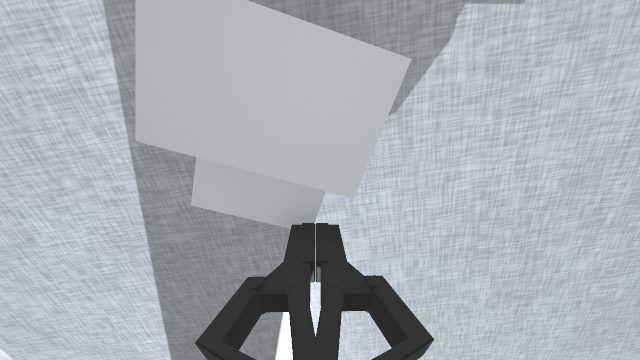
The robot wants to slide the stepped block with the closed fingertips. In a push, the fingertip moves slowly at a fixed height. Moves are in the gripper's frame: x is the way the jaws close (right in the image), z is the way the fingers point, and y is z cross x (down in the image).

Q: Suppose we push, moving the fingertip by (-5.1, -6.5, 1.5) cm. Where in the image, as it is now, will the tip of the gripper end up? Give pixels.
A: (175, 87)

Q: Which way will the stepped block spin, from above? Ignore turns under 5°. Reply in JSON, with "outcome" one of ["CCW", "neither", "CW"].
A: {"outcome": "CW"}

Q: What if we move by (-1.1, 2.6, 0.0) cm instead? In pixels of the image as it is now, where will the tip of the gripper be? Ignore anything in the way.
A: (295, 265)

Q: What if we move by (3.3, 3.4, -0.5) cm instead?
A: (376, 280)

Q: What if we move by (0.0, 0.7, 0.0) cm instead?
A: (315, 243)

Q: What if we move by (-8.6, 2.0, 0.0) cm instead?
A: (150, 259)

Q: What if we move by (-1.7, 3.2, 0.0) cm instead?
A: (285, 270)

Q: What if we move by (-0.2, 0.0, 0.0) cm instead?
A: (310, 234)

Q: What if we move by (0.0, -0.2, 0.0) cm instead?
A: (315, 230)
